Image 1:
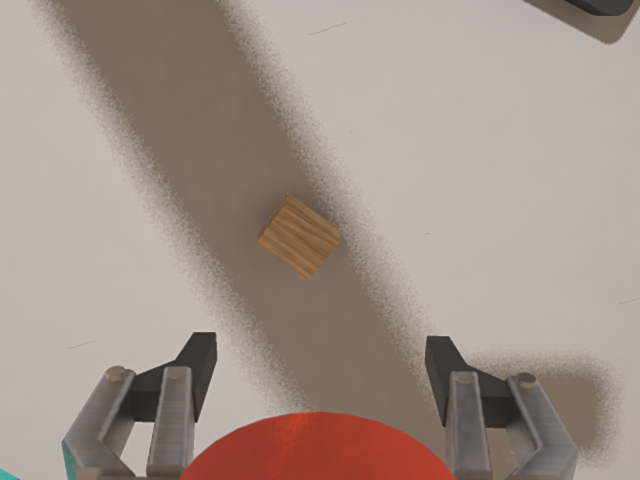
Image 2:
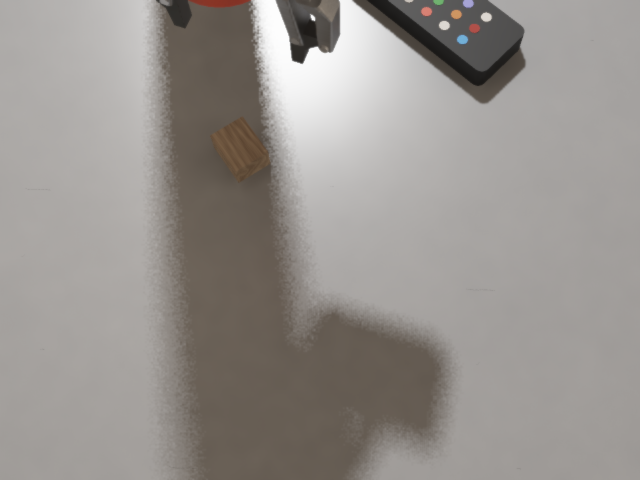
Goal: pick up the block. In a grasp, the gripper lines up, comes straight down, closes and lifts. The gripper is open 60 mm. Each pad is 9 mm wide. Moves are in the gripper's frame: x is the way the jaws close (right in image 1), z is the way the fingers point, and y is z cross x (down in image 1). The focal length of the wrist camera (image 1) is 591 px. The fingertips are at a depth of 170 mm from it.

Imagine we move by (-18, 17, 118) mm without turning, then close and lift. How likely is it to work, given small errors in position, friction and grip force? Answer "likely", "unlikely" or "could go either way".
could go either way
